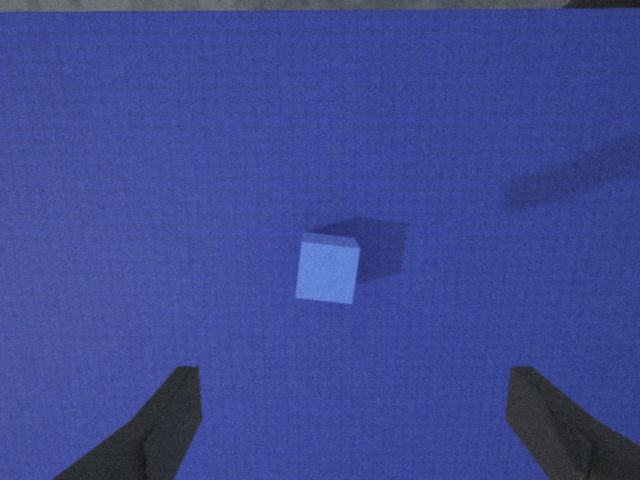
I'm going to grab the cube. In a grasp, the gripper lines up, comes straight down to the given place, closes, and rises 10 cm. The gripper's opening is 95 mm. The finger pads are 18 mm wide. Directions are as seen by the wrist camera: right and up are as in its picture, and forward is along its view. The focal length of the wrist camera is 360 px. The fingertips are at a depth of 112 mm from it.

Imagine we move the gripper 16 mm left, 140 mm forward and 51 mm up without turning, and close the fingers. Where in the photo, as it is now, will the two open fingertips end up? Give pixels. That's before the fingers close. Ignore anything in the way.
(244, 235) and (380, 234)

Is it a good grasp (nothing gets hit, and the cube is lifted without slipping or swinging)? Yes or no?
Yes
